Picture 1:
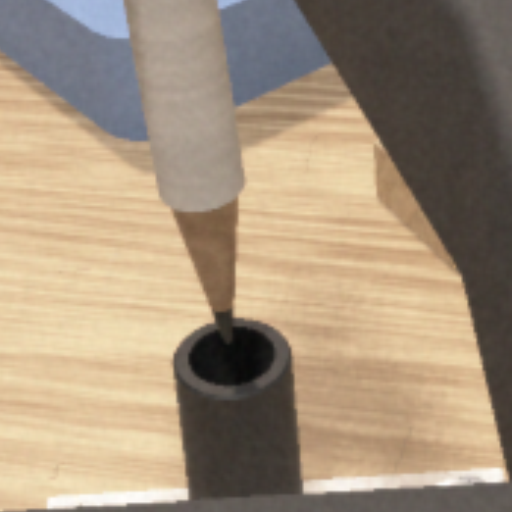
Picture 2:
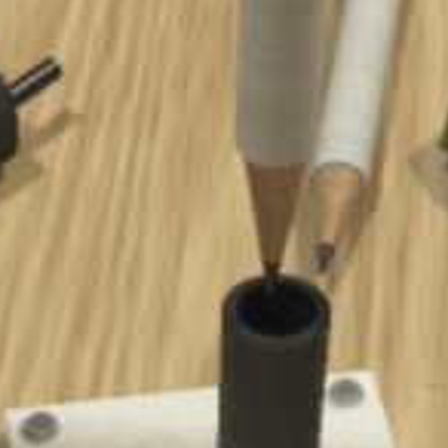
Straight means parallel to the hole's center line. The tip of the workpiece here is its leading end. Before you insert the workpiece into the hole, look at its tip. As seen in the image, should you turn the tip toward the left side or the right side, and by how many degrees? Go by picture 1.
The left side, 3.0 degrees
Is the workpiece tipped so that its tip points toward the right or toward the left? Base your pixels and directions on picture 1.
Its tip points toward the right.
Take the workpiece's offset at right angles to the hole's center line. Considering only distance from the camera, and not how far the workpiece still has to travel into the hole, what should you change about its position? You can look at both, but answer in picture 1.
Move it farther from the camera
